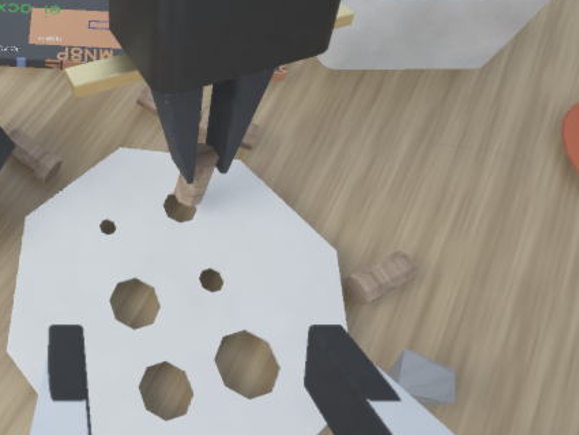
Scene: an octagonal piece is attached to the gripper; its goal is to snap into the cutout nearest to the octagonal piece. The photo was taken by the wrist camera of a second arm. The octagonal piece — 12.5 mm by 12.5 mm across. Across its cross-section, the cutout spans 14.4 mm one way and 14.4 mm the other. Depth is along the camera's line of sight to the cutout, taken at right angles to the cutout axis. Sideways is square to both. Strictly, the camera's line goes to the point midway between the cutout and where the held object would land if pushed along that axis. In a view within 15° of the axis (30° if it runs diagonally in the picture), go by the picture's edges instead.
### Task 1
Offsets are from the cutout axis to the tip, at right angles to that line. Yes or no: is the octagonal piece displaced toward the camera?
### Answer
No
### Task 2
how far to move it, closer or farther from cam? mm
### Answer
closer, 2.6 mm
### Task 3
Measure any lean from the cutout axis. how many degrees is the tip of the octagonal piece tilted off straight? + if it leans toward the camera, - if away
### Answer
+9°
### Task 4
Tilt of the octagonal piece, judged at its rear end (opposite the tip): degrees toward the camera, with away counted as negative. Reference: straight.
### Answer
-9°
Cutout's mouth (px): (180, 206)
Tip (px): (188, 193)
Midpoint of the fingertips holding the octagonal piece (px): (198, 167)
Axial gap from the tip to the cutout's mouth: 10.2 mm
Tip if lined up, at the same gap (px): (184, 197)
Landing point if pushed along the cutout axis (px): (184, 203)
